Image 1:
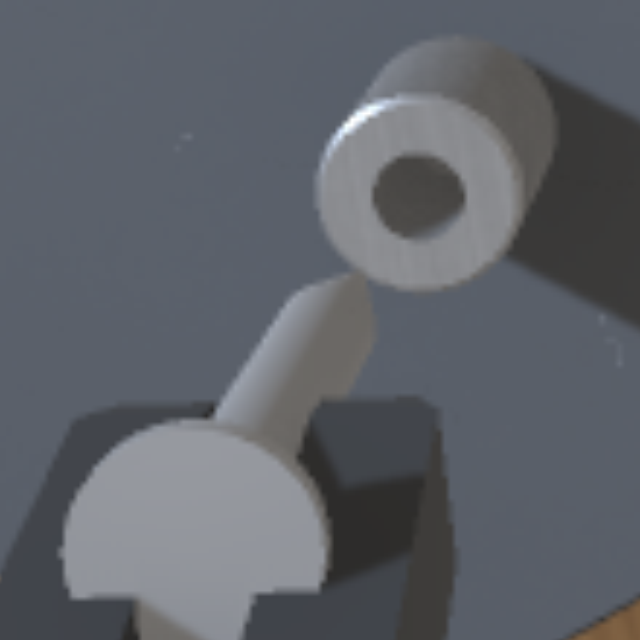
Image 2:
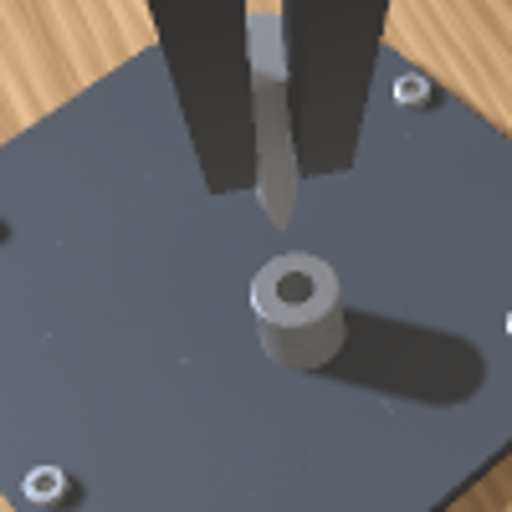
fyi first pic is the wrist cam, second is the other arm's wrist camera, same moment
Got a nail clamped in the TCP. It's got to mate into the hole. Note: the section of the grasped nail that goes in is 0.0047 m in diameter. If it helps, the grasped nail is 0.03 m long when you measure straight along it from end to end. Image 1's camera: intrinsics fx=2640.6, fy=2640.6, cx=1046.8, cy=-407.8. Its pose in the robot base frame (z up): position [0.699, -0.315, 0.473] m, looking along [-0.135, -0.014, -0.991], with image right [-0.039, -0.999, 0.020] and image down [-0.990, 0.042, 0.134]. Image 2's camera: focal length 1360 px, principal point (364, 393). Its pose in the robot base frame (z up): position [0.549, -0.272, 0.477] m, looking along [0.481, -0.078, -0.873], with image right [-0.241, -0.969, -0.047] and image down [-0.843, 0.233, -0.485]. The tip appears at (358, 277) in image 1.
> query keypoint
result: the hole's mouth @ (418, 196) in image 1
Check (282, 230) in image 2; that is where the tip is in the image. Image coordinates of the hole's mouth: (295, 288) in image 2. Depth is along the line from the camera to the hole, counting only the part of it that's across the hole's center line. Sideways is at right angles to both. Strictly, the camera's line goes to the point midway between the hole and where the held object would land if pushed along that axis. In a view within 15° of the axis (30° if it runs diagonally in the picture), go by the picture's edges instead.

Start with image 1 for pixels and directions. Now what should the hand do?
Tilt the nail's back end 2 deg to the far side, pivoting on its tip. Shift the nail 0.05 cm right. Then push it straight in.
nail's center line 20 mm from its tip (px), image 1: (259, 444)
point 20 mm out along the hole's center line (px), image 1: (329, 346)
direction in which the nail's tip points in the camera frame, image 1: [-0.04, -0.11, 0.99]
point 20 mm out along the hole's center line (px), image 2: (279, 193)
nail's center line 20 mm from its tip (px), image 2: (267, 117)
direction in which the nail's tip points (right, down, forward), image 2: [0.03, 0.51, 0.86]
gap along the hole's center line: 1.23 cm
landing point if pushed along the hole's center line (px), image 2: (291, 286)
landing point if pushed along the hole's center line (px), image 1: (411, 190)
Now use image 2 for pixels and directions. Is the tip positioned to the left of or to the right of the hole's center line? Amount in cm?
0.04 cm left
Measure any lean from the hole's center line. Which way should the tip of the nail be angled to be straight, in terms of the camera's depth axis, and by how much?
Away from the camera, 2°
